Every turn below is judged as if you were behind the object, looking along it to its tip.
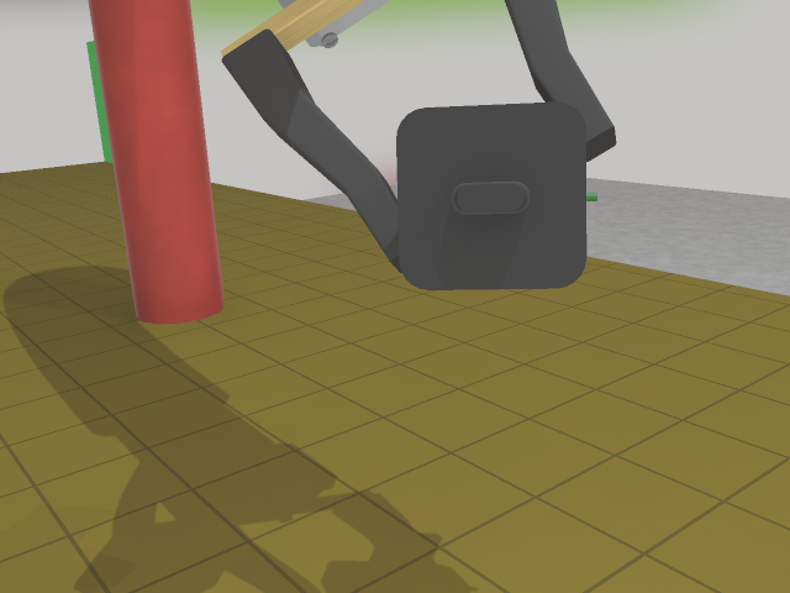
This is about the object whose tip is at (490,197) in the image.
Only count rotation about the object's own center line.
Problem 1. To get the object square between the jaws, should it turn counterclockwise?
No
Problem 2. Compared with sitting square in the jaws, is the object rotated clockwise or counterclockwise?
Counterclockwise
